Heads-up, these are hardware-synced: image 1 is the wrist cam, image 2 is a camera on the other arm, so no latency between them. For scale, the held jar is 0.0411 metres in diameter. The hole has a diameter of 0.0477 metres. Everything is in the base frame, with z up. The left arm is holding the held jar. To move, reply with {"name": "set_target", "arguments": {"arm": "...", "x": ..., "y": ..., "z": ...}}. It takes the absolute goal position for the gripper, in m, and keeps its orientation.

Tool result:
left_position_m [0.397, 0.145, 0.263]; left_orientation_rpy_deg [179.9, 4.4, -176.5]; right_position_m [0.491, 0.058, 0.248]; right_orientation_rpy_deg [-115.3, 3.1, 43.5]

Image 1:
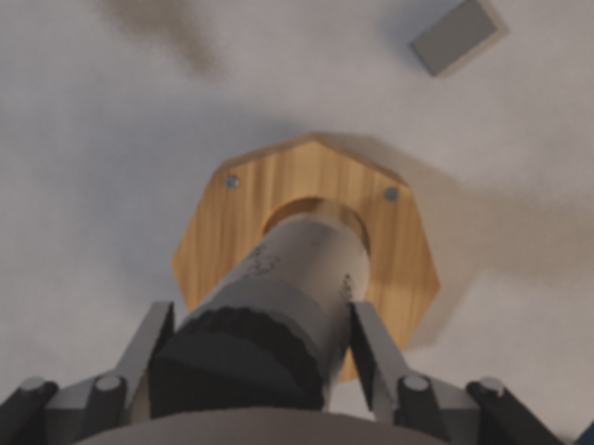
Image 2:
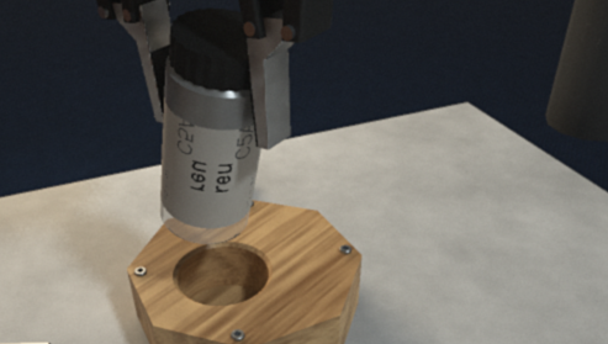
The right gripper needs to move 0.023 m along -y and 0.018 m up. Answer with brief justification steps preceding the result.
Now at [0.491, 0.058, 0.248]
Move by [0.000, -0.023, 0.018]
x: 0.491 + 0.000 = 0.491
y: 0.058 - 0.023 = 0.035
z: 0.248 + 0.018 = 0.266
Answer: {"name": "set_target", "arguments": {"arm": "right", "x": 0.491, "y": 0.035, "z": 0.266}}
